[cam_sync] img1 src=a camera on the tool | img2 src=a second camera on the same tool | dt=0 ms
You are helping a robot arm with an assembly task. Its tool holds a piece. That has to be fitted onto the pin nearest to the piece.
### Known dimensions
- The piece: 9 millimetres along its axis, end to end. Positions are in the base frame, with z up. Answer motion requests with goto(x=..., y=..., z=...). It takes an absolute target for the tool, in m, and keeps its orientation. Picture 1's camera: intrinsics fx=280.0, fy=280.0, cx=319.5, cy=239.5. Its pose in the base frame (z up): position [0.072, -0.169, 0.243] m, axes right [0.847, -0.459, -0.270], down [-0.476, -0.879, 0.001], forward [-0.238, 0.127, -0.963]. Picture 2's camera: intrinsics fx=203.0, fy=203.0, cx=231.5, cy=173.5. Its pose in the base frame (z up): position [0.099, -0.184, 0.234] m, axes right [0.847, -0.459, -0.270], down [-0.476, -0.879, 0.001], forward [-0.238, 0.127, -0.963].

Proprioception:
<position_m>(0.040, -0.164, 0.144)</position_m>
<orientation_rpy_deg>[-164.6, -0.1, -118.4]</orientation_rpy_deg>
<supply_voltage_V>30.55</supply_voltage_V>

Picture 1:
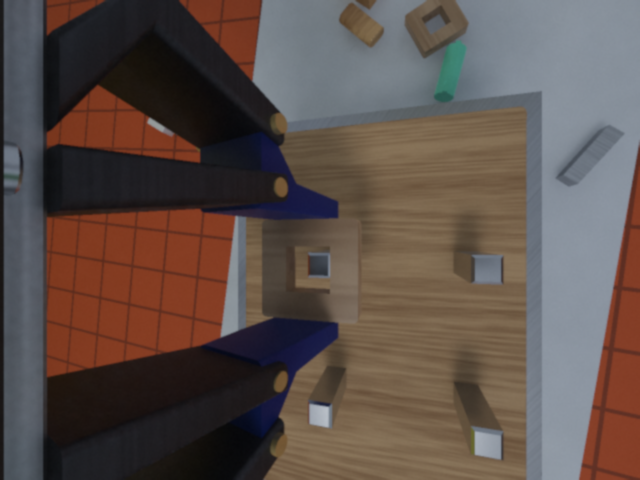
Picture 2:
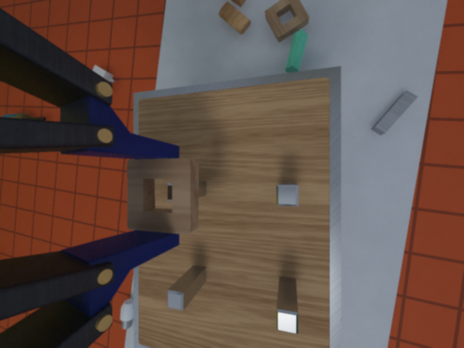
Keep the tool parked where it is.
goto(x=0.040, y=-0.164, z=0.144)
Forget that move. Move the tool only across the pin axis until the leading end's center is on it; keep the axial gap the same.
goto(x=0.040, y=-0.164, z=0.144)
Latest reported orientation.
[-164.6, -0.1, -118.4]
